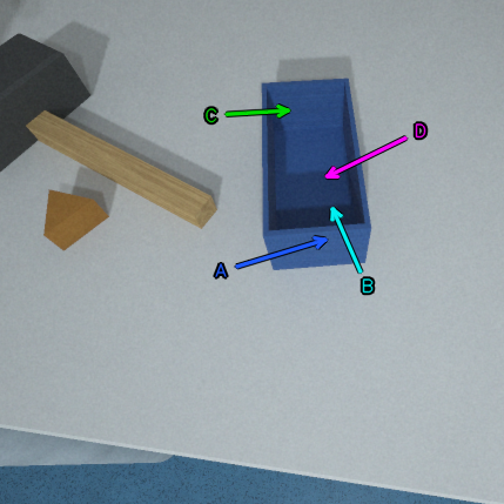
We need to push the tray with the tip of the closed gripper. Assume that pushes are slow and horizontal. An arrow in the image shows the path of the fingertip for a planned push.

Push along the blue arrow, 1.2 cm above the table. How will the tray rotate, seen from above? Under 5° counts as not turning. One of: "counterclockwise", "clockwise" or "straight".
counterclockwise
